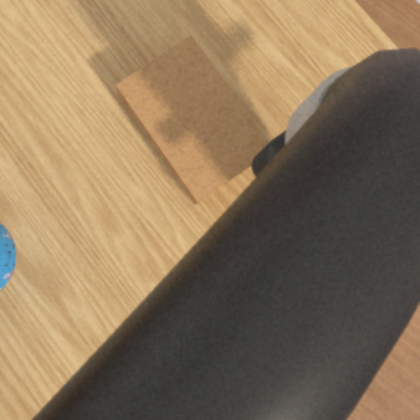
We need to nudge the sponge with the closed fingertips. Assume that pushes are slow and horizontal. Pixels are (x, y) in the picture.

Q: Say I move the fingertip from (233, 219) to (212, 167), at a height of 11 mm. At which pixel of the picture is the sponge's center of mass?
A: (193, 120)

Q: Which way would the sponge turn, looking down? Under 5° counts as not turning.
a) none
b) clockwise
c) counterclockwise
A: a
